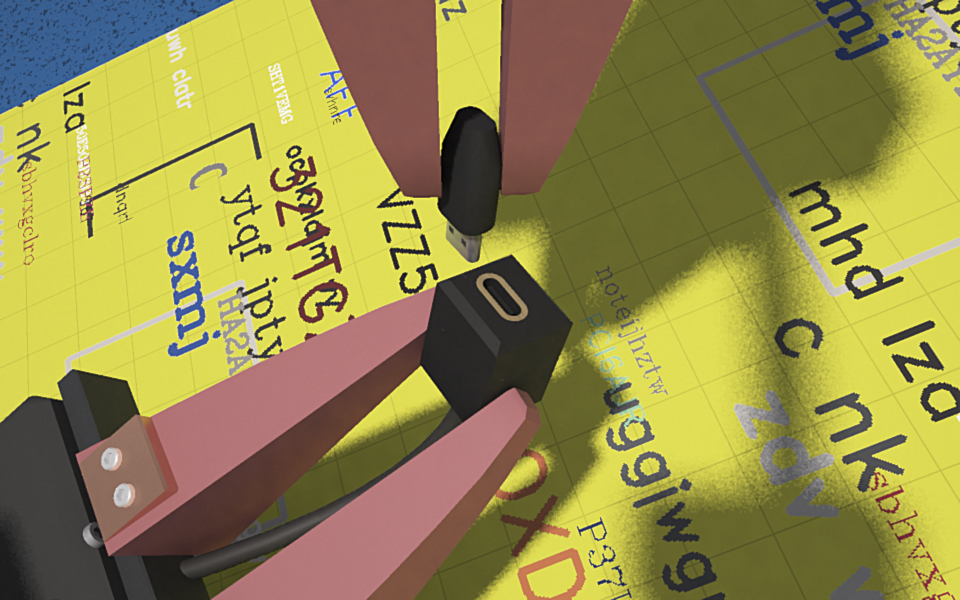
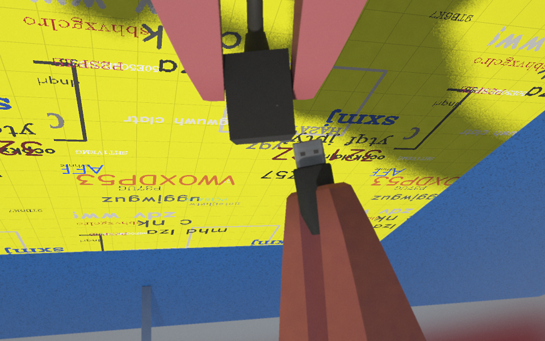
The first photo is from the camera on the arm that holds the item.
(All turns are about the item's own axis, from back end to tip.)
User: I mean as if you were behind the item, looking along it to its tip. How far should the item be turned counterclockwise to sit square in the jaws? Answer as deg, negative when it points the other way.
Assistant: -32
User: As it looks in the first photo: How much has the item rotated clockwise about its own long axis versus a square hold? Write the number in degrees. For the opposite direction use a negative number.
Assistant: -32
